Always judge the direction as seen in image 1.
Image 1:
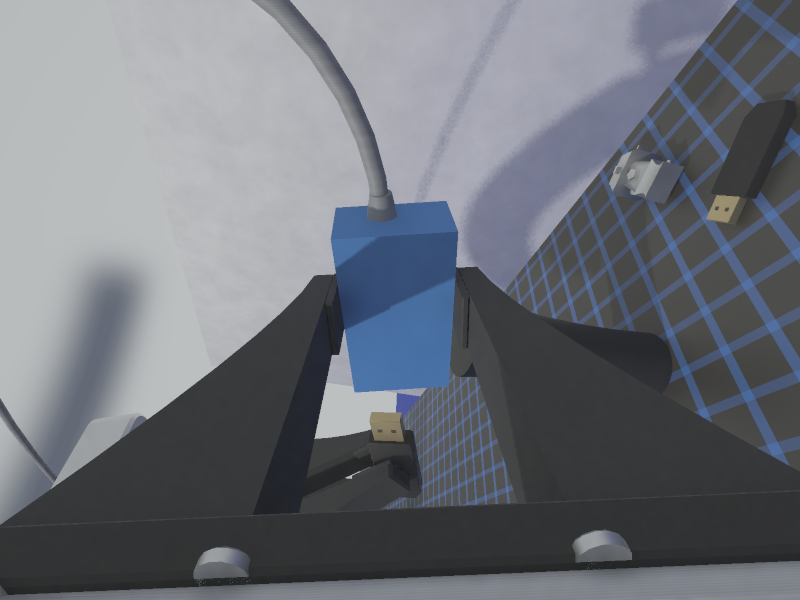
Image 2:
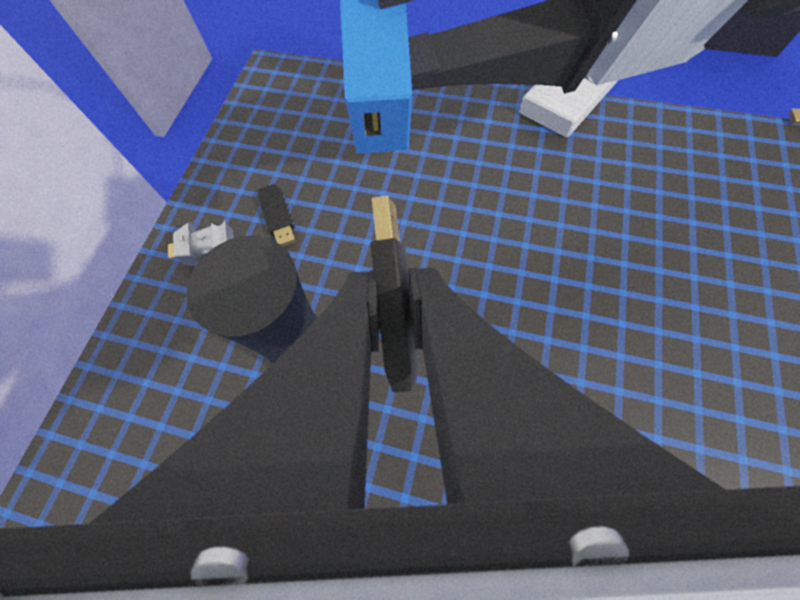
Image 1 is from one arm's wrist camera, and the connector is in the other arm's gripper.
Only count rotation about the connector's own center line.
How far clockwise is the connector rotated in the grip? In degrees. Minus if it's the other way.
10
